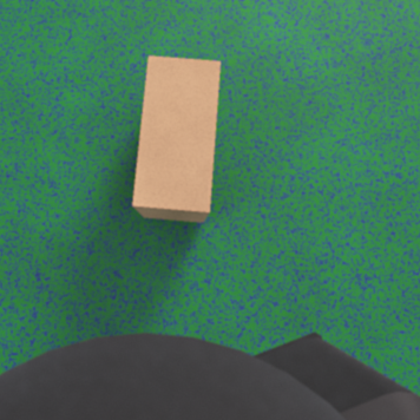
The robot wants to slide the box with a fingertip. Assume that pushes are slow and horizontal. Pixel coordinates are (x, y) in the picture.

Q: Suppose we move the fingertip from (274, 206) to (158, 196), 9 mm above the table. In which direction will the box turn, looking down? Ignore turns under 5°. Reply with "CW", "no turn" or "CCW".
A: CW
